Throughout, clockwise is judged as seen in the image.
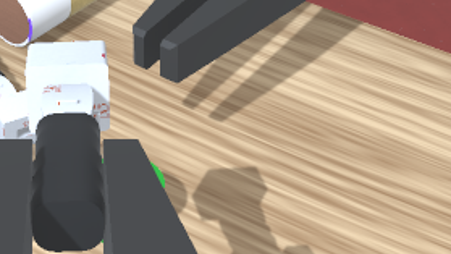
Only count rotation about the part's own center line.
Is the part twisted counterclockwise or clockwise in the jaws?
Counterclockwise
